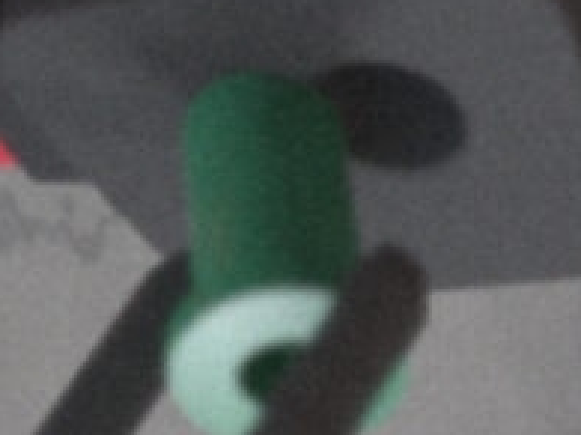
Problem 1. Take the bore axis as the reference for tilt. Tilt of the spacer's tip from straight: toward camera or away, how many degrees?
Away, 15°
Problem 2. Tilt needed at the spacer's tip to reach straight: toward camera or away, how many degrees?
Toward, 15°
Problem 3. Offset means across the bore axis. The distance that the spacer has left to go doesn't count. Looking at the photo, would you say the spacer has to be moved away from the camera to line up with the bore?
No
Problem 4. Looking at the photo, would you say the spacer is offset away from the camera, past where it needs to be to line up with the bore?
Yes
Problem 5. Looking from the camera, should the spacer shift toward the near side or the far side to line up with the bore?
Near side
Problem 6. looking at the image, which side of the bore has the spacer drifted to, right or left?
left
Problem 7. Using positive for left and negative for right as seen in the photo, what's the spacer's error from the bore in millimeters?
+6.5 mm
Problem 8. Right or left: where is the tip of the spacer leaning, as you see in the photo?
left
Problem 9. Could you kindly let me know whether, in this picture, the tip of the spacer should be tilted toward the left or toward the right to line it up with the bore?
The tip should be tilted toward the right.
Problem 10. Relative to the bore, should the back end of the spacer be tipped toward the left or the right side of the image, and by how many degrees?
Toward the left side, 12 degrees
